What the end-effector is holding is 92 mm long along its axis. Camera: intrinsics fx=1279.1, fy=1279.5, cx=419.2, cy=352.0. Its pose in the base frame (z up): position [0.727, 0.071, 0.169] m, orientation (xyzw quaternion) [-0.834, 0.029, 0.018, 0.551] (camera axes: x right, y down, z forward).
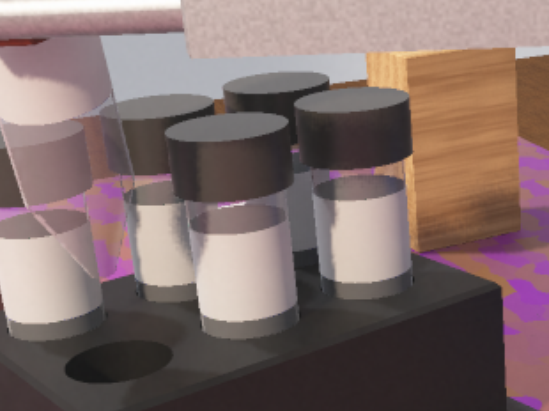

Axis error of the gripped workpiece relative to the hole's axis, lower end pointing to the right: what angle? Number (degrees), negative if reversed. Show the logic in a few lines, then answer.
Lower end at (102, 271)
50 mm back along its center line: (48, 78)
If it were straight, that would be at (67, 59)
The difference has a component of 21.0 px to the left
At about 4.72 px/mm, that's 21.0 / 4.72 = 4.4 mm
Its upper end leans asin(4.4 / 50) = 5° that way, so its lower end points to the right
=> 5
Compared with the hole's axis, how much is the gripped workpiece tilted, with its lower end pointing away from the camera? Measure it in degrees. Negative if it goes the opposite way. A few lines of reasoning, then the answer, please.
If it were straight, the gripped workpiece would be seen about 72° from end-on
It's seen about 59° from end-on
Its upper end leans 72 - 59 = 13° nearer to the camera, so its lower end points further from the camera
=> 13
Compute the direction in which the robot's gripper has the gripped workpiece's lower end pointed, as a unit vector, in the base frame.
[0.03, 0.25, -0.97]
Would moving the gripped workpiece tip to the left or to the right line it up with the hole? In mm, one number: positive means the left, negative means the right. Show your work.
Lower end at (102, 271), hole at (119, 361)
Gap along the axis ≈ 23.5 mm
Pushed straight in, it lands at (118, 361)
Its miss has a component of 1.0 px to the left
Scale that way ≈ 4.18 px/mm
Offset = 1.0 / 4.18 = 0.2 mm
=> -0.2
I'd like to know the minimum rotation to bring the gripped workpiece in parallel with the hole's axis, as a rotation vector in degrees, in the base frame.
[-14, 2, 0]
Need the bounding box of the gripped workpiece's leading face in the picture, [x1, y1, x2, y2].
[89, 264, 116, 278]
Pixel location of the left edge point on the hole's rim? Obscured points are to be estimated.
(64, 370)
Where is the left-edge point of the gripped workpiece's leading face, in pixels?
(89, 274)
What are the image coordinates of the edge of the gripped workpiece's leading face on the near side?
(104, 278)
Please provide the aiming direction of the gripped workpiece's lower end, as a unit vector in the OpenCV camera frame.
[0.08, 0.79, 0.61]
